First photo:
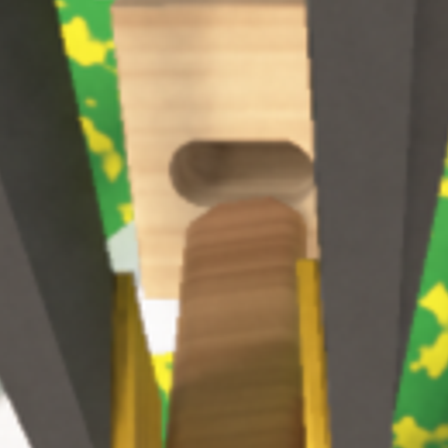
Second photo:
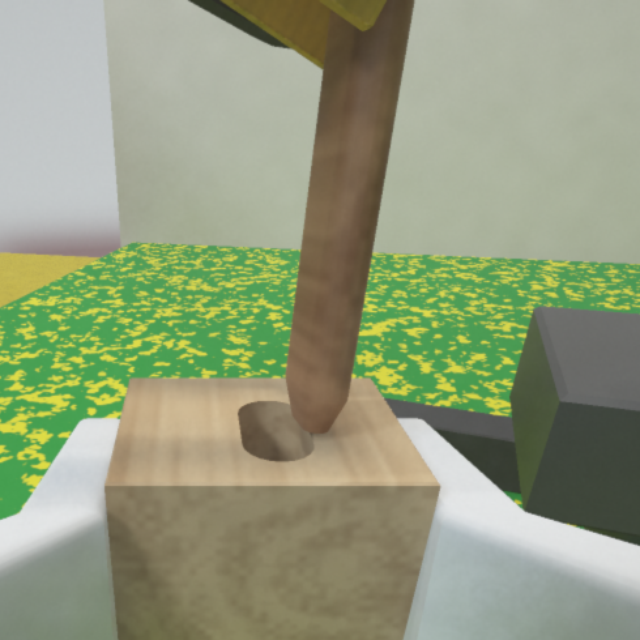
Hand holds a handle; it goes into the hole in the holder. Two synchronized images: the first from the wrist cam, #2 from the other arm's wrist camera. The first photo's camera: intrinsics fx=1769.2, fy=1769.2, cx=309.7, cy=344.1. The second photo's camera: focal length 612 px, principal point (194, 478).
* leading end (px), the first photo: (246, 212)
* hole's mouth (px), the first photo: (242, 173)
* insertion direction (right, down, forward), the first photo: [0.13, -0.50, 0.86]
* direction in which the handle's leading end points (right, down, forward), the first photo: [-0.01, -0.55, 0.83]
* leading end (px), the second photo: (309, 422)
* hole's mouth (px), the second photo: (273, 428)
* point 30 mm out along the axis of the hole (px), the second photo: (297, 115)
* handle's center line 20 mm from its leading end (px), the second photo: (337, 228)
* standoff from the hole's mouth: 0.6 mm
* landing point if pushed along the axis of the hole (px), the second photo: (309, 427)
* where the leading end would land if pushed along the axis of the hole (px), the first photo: (247, 209)
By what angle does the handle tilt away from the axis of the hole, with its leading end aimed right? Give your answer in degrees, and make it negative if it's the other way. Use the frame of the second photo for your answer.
-2
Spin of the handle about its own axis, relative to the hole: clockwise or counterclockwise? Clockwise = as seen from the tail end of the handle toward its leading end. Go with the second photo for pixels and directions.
counterclockwise
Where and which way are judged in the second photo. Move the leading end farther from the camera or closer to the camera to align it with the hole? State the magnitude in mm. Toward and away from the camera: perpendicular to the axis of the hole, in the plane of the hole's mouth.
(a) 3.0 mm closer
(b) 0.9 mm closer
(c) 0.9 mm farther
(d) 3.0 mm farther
b
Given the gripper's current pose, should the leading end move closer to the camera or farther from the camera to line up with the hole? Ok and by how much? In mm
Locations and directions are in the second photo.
0.9 mm closer
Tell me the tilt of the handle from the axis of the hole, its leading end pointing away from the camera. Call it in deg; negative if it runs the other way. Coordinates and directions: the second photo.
-8
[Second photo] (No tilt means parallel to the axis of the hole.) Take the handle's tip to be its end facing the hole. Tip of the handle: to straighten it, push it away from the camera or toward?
Away
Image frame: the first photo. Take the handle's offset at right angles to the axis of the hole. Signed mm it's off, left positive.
-1.7 mm
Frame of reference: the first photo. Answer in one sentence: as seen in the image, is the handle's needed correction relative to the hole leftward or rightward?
Its needed correction is leftward.
